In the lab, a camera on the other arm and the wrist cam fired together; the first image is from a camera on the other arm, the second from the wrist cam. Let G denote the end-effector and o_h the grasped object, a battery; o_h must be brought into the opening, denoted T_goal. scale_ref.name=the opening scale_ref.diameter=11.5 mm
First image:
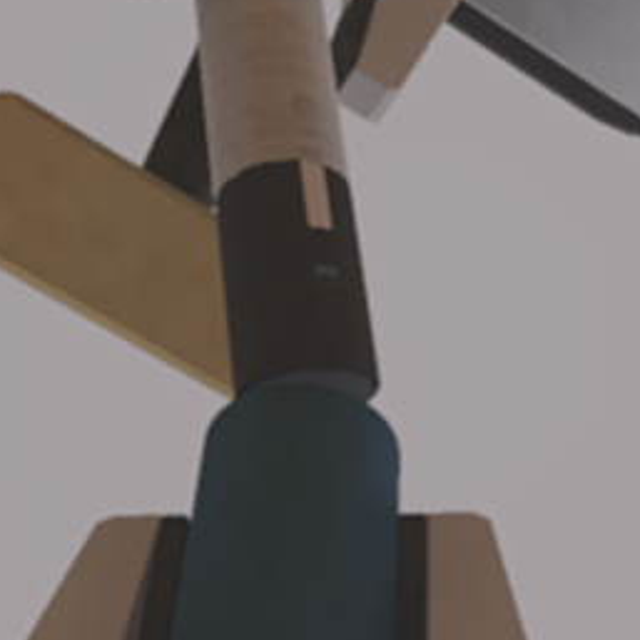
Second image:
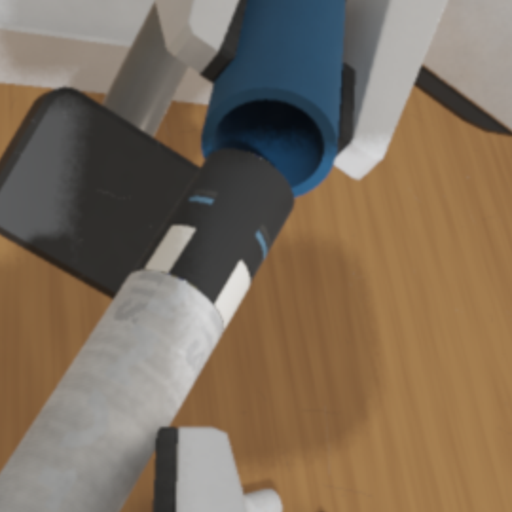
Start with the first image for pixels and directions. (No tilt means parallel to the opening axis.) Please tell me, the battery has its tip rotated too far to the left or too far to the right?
Too far to the right.
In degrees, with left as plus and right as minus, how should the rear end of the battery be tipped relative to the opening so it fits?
-11°
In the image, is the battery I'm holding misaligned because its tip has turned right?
Yes
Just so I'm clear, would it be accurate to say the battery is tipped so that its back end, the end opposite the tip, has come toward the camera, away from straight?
Yes
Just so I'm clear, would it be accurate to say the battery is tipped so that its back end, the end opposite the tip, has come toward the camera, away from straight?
Yes
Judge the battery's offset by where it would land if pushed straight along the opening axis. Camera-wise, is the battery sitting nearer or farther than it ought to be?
nearer
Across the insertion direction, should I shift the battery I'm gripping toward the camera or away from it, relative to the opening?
I should shift it away from the camera.
